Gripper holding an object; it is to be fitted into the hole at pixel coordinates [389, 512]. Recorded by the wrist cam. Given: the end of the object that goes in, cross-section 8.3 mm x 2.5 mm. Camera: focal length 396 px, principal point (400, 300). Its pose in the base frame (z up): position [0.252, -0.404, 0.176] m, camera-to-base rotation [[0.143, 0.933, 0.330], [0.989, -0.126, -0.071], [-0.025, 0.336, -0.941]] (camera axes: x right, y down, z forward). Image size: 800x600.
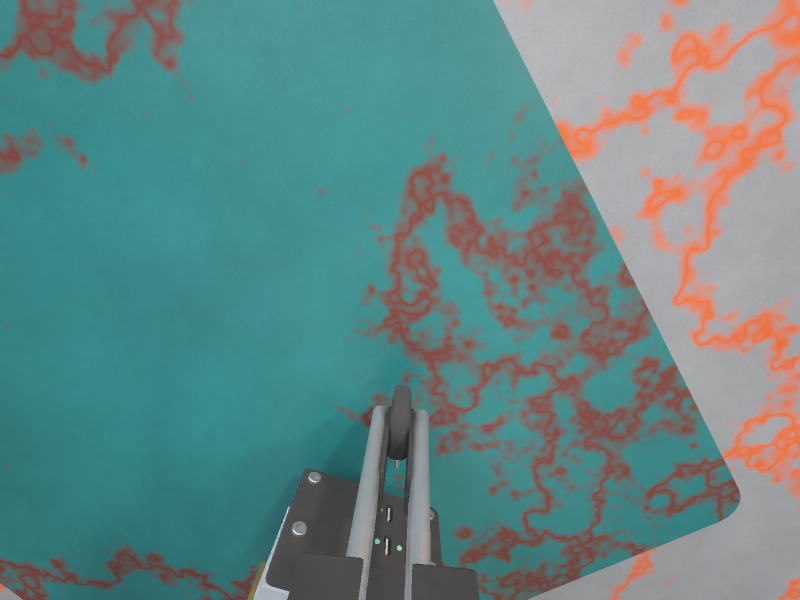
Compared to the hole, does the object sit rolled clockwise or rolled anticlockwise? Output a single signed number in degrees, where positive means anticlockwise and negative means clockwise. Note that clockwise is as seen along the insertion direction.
-1
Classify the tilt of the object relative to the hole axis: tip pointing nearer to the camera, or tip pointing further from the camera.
further
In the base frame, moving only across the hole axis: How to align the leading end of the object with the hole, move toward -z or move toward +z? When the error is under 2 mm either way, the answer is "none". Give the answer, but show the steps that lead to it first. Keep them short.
Move to the right ≈ 7.0 mm, along [0.47, 0.83, 0.30]
Move further from the camera ≈ 1.8 mm, along [0.15, 0.27, -0.95]
z: 7.0 × 0.3 + 1.8 × -0.95 = 0.4 mm
So: none
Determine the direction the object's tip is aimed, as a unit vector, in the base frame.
[0.98, -0.21, -0.03]
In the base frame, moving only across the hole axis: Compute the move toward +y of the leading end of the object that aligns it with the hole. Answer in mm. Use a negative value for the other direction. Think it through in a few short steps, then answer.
Move to the right ≈ 7.0 mm, along [0.47, 0.83, 0.30]
Move further from the camera ≈ 1.8 mm, along [0.15, 0.27, -0.95]
y: 7.0 × 0.83 + 1.8 × 0.27 = 6.3 mm
So: 6.3
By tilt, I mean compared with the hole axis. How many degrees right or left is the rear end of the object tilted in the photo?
16° left.
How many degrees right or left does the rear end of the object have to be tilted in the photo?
16° right.
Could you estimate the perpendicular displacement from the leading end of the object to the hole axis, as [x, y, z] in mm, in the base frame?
[3.5, 6.2, 0.4]
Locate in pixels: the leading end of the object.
(396, 460)
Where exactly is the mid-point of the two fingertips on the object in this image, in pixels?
(399, 425)
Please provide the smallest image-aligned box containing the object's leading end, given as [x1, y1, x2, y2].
[393, 453, 400, 468]
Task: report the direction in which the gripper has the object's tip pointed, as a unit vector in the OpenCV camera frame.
[-0.07, 0.93, 0.37]
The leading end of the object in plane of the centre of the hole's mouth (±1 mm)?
no
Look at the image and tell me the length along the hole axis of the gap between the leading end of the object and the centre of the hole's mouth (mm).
27.3
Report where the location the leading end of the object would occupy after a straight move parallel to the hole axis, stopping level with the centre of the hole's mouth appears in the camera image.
(374, 507)
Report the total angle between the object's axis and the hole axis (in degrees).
17
